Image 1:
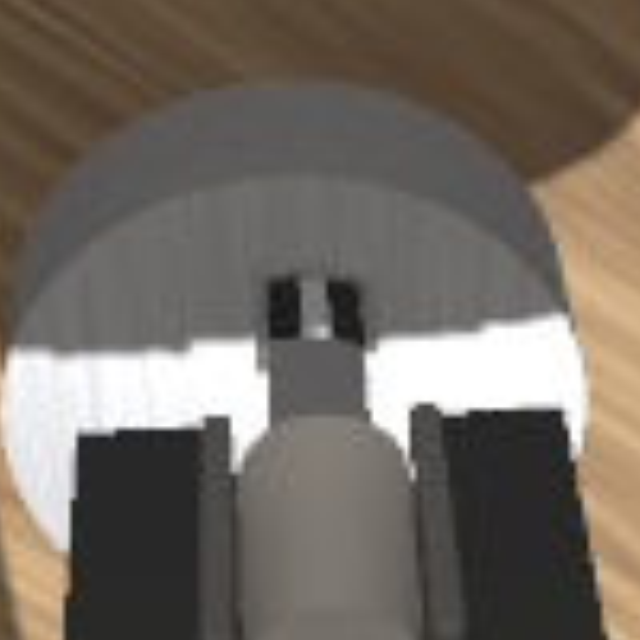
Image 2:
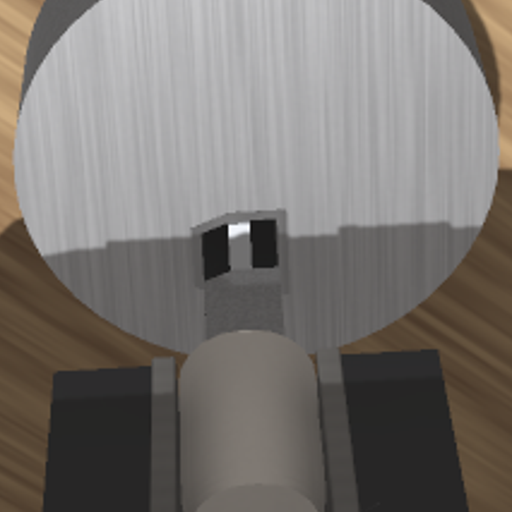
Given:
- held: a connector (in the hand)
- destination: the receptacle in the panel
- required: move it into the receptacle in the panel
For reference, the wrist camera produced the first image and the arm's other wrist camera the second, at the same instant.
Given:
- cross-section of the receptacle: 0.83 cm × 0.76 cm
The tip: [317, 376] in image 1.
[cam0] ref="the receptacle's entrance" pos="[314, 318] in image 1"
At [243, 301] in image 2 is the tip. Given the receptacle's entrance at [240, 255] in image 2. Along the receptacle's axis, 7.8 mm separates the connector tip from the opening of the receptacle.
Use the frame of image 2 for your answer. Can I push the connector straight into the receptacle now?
Yes. It's lined up and straight, so guide it straight in.
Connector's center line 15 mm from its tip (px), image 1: [325, 500]
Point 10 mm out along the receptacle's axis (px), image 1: [319, 393]
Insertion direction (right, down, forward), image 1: [-0.05, -0.45, 0.89]
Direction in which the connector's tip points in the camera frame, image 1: [-0.05, -0.45, 0.89]
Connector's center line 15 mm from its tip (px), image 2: [248, 399]
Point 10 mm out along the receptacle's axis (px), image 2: [243, 314]
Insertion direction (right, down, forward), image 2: [-0.05, -0.45, 0.89]
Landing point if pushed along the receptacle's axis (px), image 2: [240, 255]
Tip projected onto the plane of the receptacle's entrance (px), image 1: [314, 317]
